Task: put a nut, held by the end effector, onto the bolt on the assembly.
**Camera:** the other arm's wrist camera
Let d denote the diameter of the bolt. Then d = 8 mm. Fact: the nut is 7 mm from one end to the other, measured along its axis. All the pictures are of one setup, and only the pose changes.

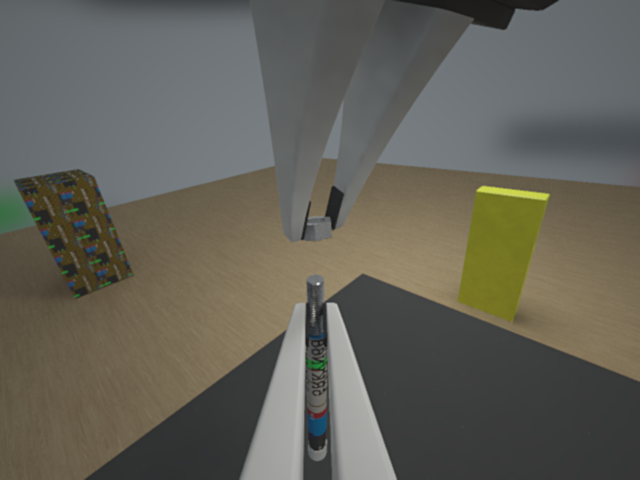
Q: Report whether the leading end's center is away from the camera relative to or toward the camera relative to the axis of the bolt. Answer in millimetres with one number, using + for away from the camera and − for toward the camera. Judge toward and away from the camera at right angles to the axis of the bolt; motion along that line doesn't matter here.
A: 2.6

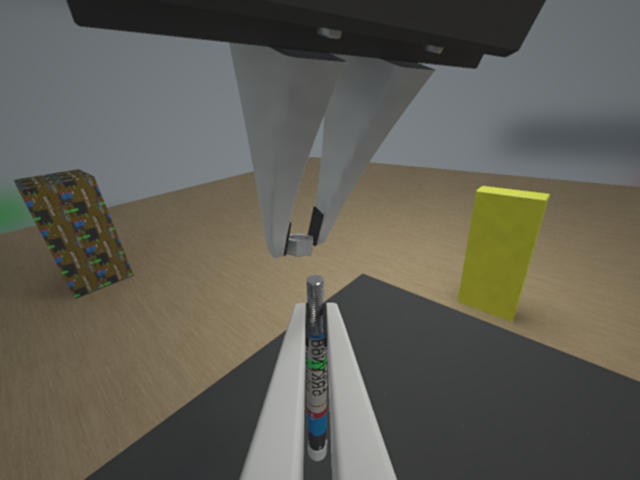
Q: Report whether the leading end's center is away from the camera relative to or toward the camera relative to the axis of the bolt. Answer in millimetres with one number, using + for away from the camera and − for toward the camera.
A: 8.4

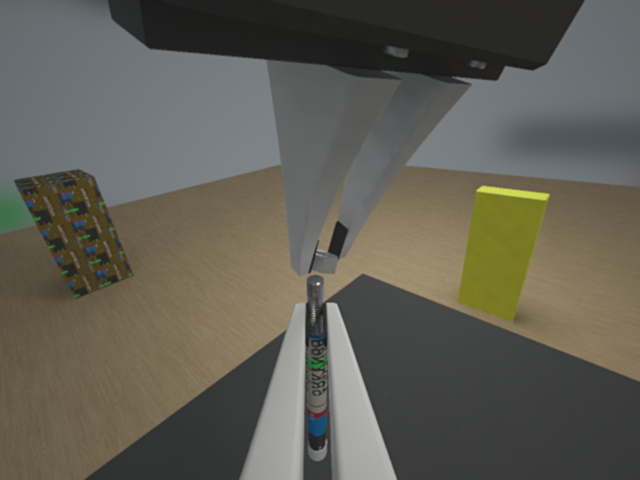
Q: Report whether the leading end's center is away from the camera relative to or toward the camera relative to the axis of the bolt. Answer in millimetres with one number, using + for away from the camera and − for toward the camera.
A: 1.4

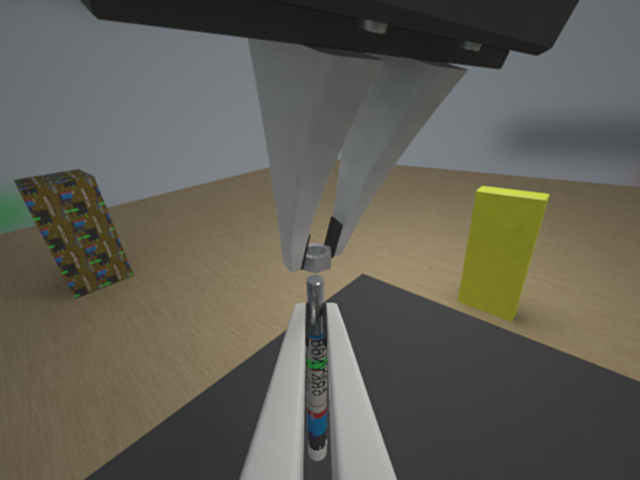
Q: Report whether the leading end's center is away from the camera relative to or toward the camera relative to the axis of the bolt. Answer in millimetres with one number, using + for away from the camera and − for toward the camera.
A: 0.0

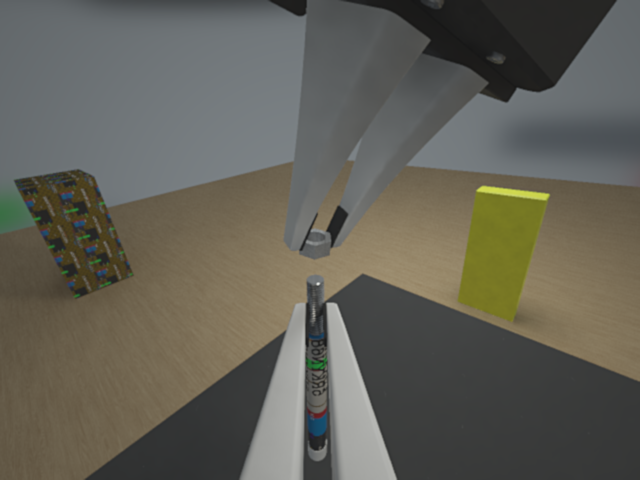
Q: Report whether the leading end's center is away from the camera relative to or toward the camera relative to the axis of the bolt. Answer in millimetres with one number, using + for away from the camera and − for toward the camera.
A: 3.0

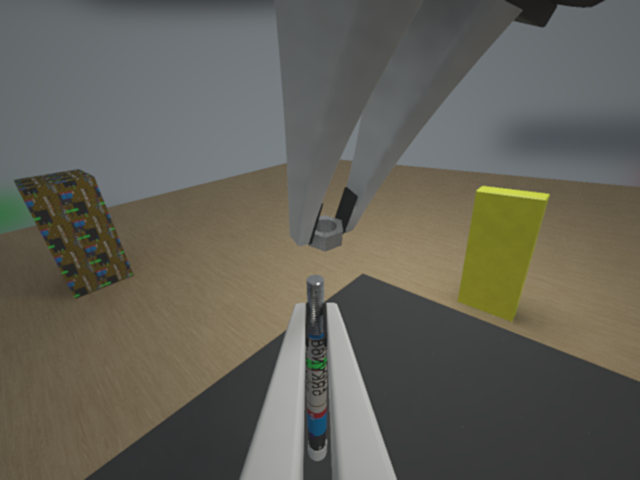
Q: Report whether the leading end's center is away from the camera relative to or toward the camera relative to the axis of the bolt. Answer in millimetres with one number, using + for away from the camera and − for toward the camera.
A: -4.7

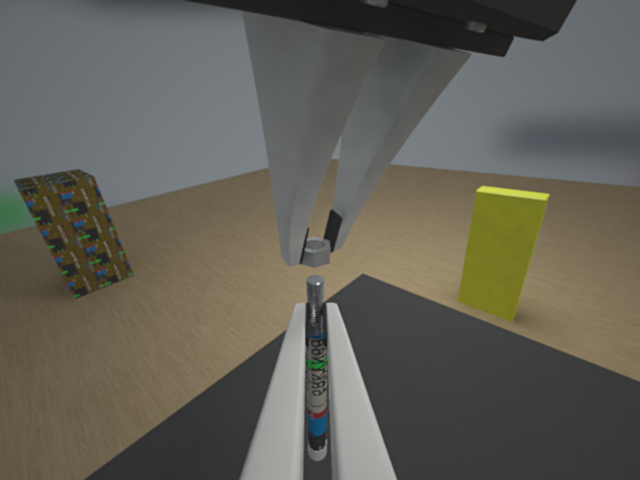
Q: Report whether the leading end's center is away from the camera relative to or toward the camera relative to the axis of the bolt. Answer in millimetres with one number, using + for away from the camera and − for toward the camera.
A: -1.4

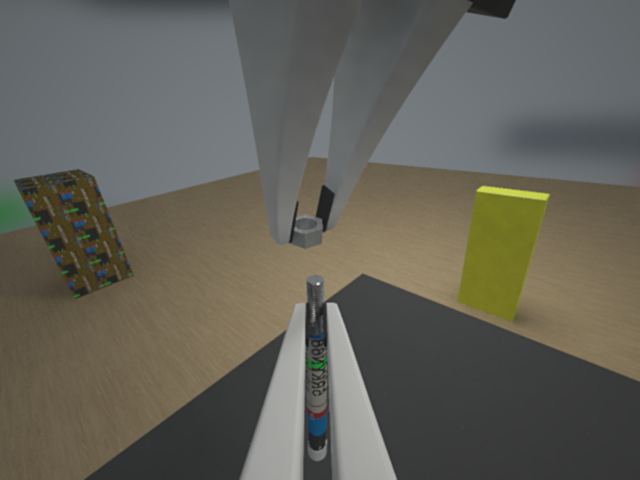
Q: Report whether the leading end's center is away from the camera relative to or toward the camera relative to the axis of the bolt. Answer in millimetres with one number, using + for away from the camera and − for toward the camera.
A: -2.8
